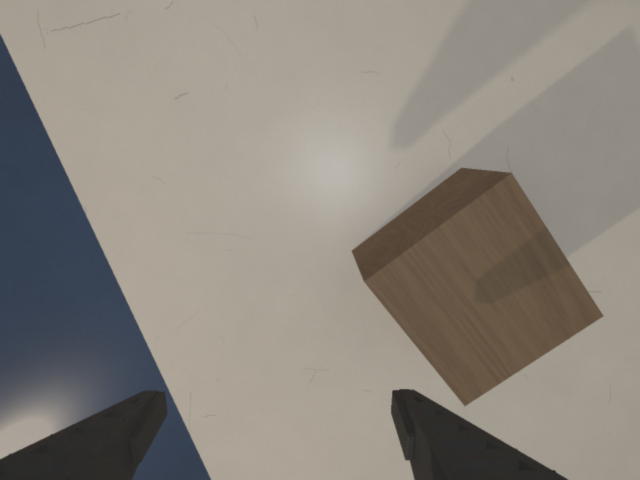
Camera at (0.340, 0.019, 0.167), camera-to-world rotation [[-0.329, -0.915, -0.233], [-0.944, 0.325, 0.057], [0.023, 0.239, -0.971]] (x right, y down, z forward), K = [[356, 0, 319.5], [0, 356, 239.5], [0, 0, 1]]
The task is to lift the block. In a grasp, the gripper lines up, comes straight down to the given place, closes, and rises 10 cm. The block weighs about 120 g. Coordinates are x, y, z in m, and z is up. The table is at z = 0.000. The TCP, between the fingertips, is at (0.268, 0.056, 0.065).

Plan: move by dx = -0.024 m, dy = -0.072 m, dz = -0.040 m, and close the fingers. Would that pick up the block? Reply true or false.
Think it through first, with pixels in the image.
Open fingertips: (377, 335) and (541, 335)
Their height above the table: 0.025 m
Way in: clear.
The fingers overlap it by 0.018 m from their tips.
They meet a corner or a slope.
That's too steep for friction to hold.
Answer: false
